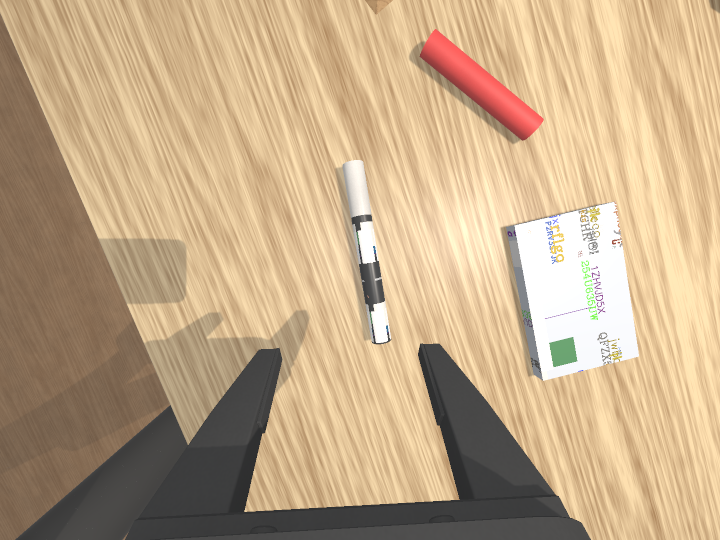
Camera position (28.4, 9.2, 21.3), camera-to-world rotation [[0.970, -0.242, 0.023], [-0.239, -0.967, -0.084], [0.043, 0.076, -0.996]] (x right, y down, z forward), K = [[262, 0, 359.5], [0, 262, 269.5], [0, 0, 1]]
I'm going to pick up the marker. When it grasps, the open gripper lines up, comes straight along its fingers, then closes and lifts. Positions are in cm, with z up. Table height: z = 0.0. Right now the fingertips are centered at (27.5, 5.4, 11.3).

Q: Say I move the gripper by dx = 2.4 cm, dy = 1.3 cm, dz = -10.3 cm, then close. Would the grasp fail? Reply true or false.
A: false

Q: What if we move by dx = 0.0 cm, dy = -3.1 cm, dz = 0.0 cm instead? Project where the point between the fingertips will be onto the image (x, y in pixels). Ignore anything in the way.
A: (369, 424)

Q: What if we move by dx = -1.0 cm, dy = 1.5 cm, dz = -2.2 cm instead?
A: (322, 307)

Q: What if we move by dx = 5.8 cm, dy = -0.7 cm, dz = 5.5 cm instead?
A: (656, 421)

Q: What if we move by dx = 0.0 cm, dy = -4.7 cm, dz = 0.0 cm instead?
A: (378, 458)

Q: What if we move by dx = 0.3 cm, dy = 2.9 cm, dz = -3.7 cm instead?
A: (342, 270)

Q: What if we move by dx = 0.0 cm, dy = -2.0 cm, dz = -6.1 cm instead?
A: (357, 344)

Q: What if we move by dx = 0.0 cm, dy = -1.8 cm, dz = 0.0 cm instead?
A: (361, 394)
